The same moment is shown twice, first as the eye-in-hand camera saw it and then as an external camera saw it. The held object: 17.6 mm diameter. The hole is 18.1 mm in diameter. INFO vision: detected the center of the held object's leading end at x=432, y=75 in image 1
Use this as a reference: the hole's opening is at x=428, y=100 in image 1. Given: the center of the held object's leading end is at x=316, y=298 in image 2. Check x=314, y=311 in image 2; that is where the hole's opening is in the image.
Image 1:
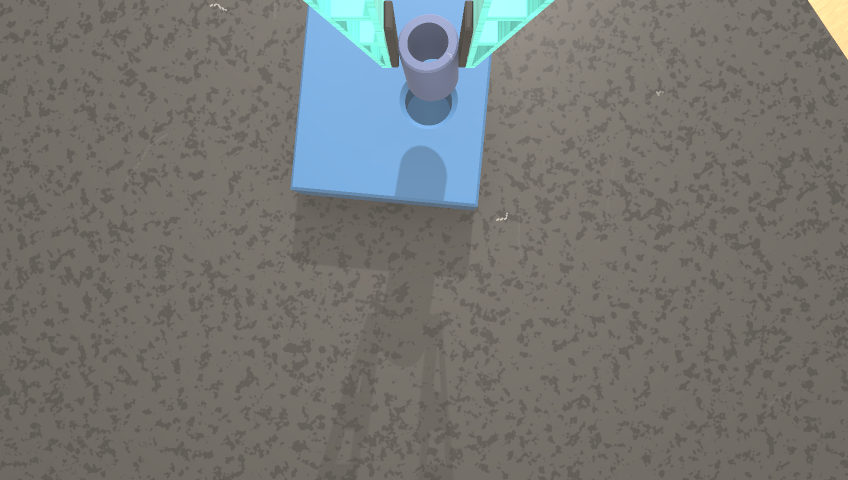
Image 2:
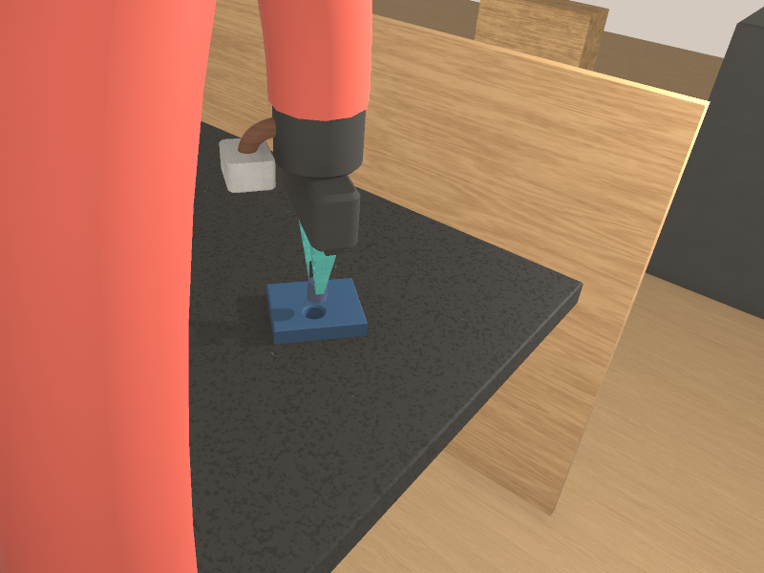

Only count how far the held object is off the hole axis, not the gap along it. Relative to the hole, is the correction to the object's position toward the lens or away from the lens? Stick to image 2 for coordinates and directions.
Away from the lens
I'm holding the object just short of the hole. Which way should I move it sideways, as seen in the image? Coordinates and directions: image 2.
Left.
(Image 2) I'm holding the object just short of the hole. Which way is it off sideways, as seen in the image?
Right.
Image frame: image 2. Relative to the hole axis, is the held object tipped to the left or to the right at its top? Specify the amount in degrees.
2° right
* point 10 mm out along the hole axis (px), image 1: x=428, y=88
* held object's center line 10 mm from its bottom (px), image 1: x=430, y=58
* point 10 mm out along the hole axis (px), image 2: x=314, y=302
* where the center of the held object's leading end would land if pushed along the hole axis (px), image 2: x=316, y=312
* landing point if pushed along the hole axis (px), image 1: x=431, y=94
